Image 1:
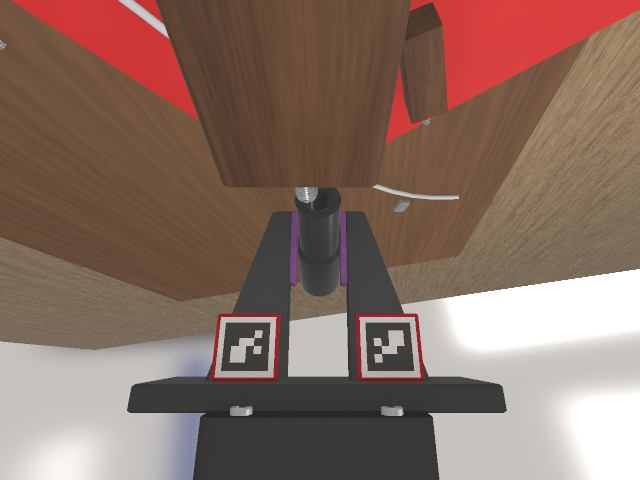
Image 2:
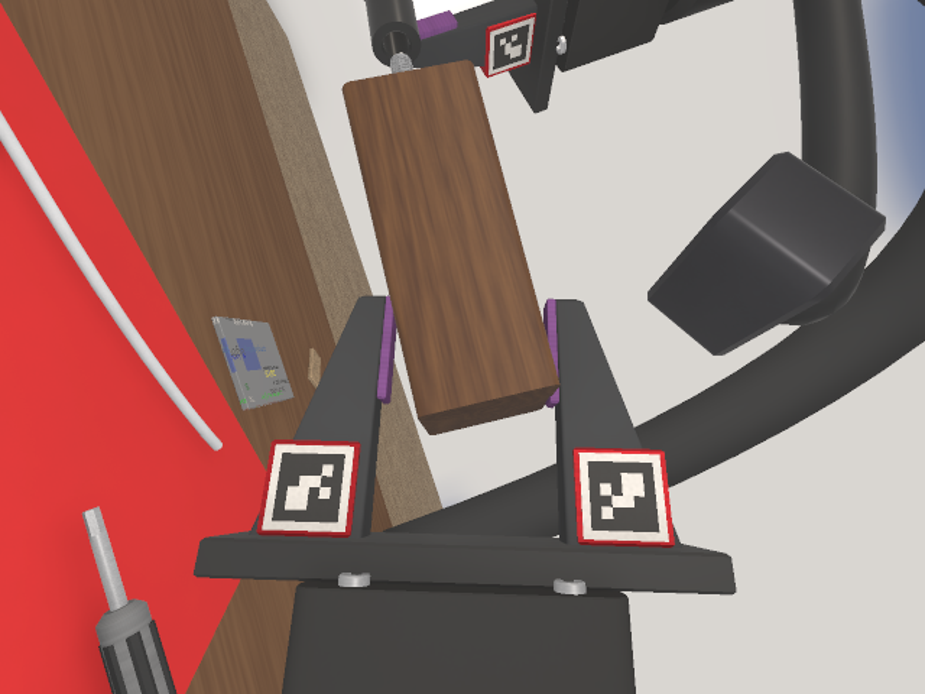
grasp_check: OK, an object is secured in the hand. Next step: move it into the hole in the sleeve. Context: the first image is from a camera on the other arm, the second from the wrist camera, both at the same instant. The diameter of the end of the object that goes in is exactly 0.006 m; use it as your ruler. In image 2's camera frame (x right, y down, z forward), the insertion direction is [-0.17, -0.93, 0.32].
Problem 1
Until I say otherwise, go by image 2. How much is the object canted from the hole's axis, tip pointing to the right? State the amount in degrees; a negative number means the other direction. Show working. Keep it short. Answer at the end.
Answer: Tip at [400, 62]
50 mm back along its center line: [438, 214]
If it were straight, that would be at [427, 216]
The difference has a component of 11.5 px to the right
At about 4.2 px/mm, that's 11.5 / 4.2 = 2.7 mm
Its tail end leans asin(2.7 / 50) = 3° that way, so its tip points to the left
So: -3
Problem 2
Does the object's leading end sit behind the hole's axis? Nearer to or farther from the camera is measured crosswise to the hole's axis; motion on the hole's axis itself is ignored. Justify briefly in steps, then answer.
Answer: Image 2: tip at [400, 62], hole at [396, 45]
Image 1: tip at [306, 194], hole at [318, 199]
Let g be the gap along the axis, d the offset away from image 2's camera, and s the offset to the right in image 2
s ≈ 0.2 mm
In image 2 it looks 3.9 mm out along the axis: 0.61 g + 0.79 d = 3.9
In image 1 it looks -3.1 mm across the axis (right is positive): -1.0 d - 0.02 s = -3.1
Solving: g = 2.4 mm, d = 3.1 mm
So: yes
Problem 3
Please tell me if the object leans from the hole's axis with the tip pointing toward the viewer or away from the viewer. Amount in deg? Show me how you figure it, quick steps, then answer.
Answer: If it were straight, the object would be seen about 39° from end-on
It's seen about 39° from end-on
Its tail end leans 39 - 39 = 0°
So: 0°
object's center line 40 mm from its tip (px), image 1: [296, 46]
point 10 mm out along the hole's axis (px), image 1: [317, 174]
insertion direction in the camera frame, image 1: [0.00, 0.56, 0.83]
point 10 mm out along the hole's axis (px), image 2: [401, 73]
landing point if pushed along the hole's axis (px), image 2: [399, 56]
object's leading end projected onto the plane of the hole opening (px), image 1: [307, 199]
